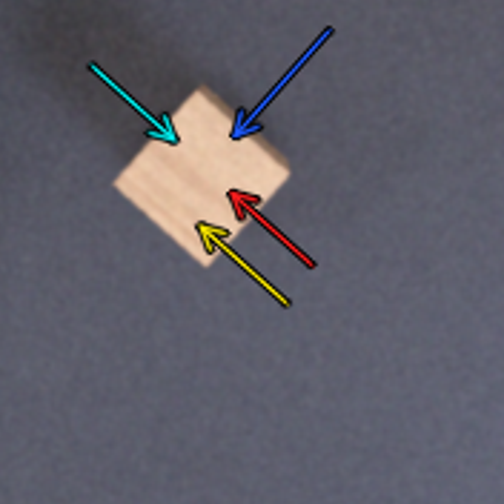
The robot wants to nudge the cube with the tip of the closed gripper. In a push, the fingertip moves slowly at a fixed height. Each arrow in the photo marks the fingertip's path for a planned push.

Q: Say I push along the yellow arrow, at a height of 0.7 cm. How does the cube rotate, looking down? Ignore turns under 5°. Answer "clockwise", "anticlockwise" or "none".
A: clockwise
